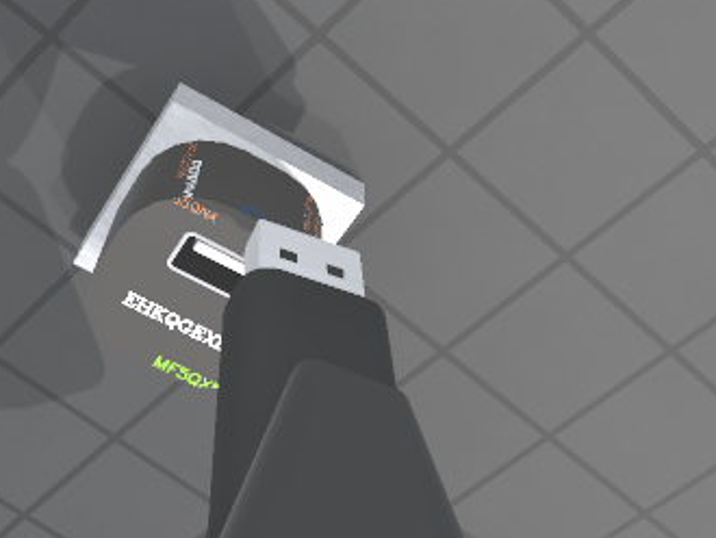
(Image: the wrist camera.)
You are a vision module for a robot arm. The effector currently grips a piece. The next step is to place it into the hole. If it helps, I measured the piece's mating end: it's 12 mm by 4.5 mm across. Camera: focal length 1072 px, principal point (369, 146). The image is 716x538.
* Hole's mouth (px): (228, 273)
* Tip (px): (302, 250)
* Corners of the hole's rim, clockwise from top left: (190, 234), (285, 283), (264, 311), (169, 264)
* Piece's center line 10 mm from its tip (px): (304, 304)
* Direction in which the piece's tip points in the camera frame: [-0.08, -0.46, 0.88]
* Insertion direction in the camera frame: [0.00, -0.48, 0.88]
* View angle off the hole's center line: 36 degrees
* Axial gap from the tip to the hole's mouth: 2.2 mm
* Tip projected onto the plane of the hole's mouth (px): (303, 239)
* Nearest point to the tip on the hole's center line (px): (225, 285)
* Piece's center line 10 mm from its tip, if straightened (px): (296, 305)
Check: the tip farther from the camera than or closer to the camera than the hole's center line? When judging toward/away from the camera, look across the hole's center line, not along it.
Closer
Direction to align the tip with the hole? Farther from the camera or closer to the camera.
Farther
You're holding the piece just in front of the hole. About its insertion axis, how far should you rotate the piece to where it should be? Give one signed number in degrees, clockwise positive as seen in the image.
+8°
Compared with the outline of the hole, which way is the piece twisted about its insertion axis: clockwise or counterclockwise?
It's twisted counterclockwise.
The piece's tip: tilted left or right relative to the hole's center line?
Left
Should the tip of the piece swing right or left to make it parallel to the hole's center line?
Right
